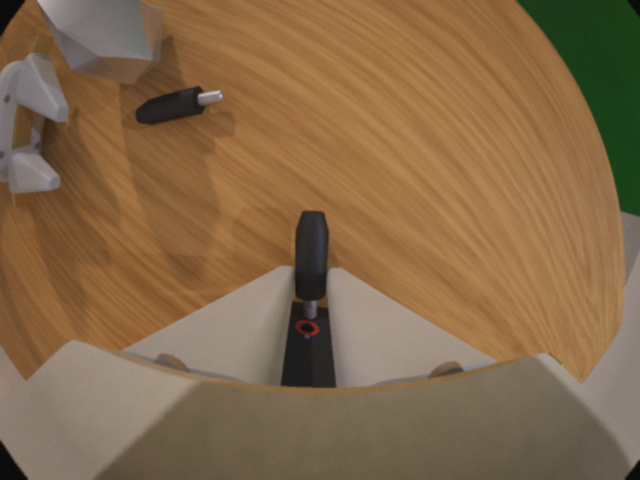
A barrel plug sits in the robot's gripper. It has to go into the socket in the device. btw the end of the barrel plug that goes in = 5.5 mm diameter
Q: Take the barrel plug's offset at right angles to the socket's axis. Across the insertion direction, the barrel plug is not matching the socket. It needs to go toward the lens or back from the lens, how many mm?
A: Toward the lens, 7.3 mm.
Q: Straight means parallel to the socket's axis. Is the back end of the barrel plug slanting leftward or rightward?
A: It slants leftward.
